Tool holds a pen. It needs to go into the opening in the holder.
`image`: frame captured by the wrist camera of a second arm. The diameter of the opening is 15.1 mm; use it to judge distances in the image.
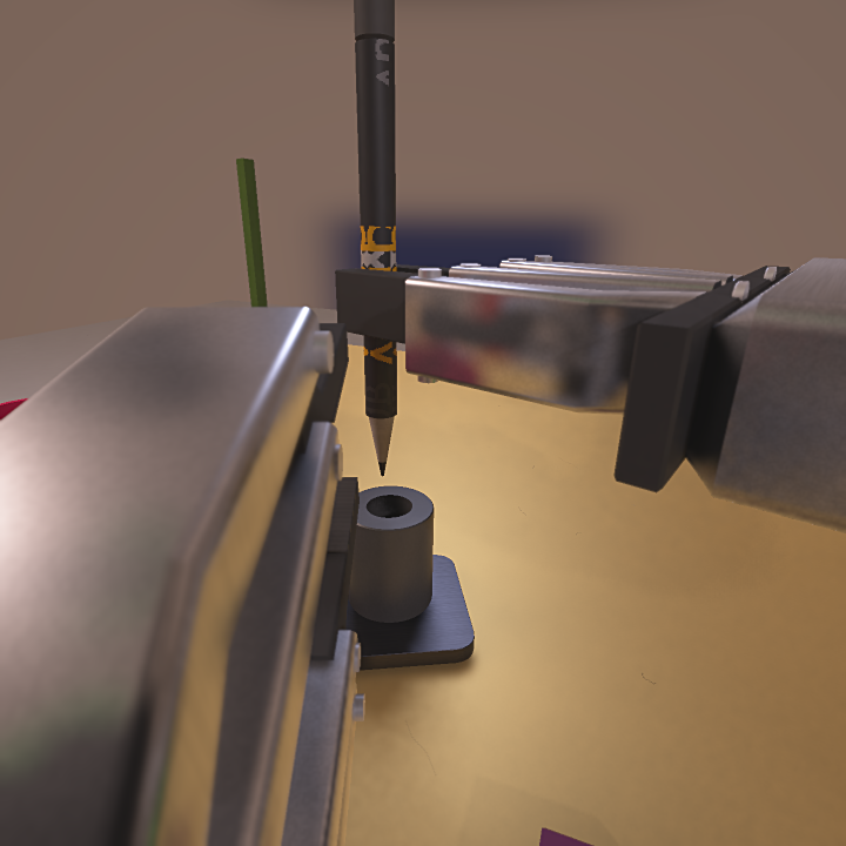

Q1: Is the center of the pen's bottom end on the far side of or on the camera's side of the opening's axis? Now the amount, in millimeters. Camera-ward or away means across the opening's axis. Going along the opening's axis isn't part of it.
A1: camera's side, 0.2 mm
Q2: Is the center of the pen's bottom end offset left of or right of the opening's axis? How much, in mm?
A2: left, 2.0 mm
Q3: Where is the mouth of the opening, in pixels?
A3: (389, 505)
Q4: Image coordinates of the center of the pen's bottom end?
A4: (382, 475)
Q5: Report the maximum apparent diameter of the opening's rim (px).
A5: 46 px
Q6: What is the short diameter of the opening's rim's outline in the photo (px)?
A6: 23 px
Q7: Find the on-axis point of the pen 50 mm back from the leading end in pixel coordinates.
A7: (379, 316)
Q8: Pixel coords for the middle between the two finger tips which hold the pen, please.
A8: (367, 296)
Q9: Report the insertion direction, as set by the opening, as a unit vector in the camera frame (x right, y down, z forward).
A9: [-0.01, 0.93, 0.37]
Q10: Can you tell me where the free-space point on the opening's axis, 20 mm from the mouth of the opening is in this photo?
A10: (388, 449)
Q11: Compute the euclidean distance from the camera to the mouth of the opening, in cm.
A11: 17.8 cm
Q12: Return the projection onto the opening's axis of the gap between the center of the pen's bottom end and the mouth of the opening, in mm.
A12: 11.2 mm
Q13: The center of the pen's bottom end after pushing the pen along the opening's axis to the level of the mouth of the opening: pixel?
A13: (383, 506)
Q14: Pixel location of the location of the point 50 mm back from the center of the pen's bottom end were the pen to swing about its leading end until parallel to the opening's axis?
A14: (379, 316)
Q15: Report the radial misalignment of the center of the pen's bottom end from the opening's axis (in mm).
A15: 2.0 mm
